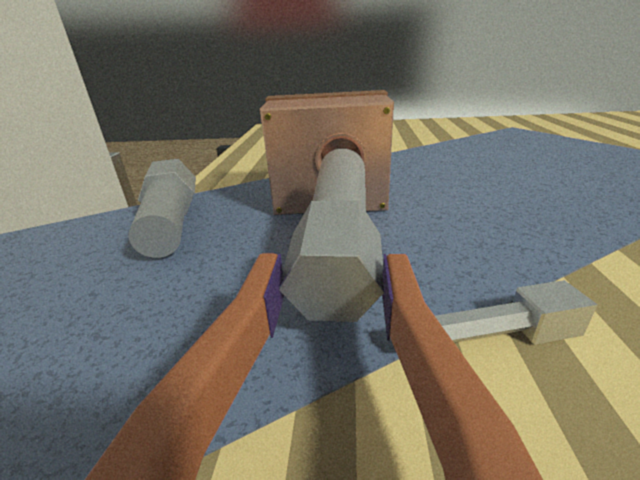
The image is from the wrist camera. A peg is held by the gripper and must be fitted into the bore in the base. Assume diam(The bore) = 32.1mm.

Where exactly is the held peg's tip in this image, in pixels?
[342, 170]

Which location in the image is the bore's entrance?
[340, 159]

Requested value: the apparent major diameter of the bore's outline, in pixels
42

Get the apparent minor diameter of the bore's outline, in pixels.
40

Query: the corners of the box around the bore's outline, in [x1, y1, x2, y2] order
[320, 138, 361, 179]

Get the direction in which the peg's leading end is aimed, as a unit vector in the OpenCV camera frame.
[0.09, -0.60, 0.80]

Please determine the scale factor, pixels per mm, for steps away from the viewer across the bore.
1.3

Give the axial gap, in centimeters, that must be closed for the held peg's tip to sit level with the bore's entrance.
Can't tell exactly from this far: probably 0.80 to 3.60 cm. A closer look would help.

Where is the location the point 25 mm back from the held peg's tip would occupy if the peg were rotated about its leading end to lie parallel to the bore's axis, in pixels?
[344, 182]

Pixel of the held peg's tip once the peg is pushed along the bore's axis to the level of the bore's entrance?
[340, 159]

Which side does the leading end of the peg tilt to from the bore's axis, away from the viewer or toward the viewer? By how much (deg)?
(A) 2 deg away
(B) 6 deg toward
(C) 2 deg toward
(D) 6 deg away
B

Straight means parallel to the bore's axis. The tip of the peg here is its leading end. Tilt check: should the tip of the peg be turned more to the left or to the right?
left

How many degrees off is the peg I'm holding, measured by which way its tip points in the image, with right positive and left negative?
6°

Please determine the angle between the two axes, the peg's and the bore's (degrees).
9
